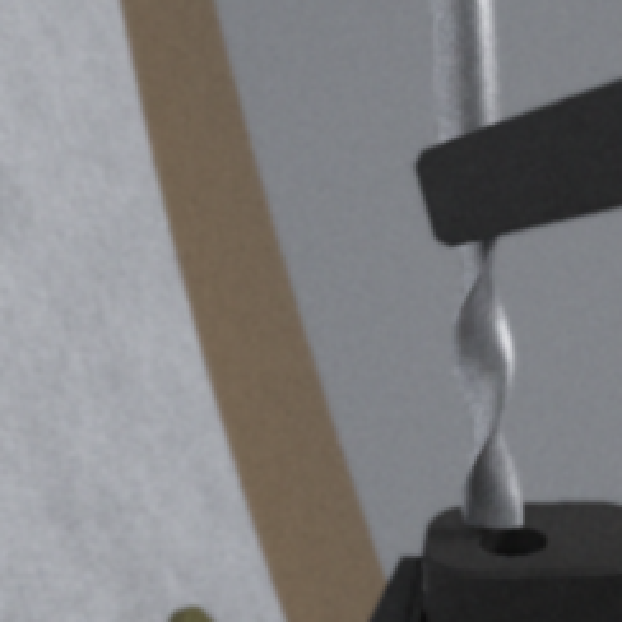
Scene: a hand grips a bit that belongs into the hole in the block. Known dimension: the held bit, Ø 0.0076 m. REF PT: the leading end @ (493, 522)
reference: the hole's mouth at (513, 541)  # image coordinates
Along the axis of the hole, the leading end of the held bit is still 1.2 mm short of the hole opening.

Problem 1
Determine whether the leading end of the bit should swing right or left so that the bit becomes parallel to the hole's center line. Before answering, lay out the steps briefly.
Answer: Leading end at (493, 522)
50 mm back along its center line: (467, 113)
If it were straight, that would be at (485, 110)
The difference has a component of 18.9 px left
At about 8.62 px/mm, that's 18.9 / 8.62 = 2.2 mm
Its tail end leans asin(2.2 / 50) = 3° that way, so its leading end points right
Answer: Left
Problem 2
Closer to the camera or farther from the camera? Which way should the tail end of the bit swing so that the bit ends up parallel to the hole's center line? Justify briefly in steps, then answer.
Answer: If it were straight, the bit would be seen about 66° from end-on
It's seen about 71° from end-on
Its tail end leans 71 - 66 = 5° farther from the camera, so its leading end points closer to the camera
Answer: Closer
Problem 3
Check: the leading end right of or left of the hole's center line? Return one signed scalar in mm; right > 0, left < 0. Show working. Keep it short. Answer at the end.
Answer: Leading end at (493, 522), hole at (513, 541)
Gap along the axis ≈ 1.2 mm
Pushed straight in, it lands at (493, 531)
Its miss has a component of 19.4 px left
Scale that way ≈ 8.12 px/mm
Offset = 19.4 / 8.12 = 2.4 mm
Answer: -2.4
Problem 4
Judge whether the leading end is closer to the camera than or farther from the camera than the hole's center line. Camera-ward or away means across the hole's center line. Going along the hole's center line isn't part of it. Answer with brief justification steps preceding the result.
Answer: Leading end at (493, 522), hole at (513, 541)
Gap along the axis ≈ 1.2 mm
Pushed straight in, it lands at (493, 531)
Its miss has a component of 9.8 px farther from the camera
Scale that way ≈ 3.32 px/mm
Offset = 9.8 / 3.32 = 3.0 mm
Answer: Farther
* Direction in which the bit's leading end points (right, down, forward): [0.06, 0.99, 0.11]
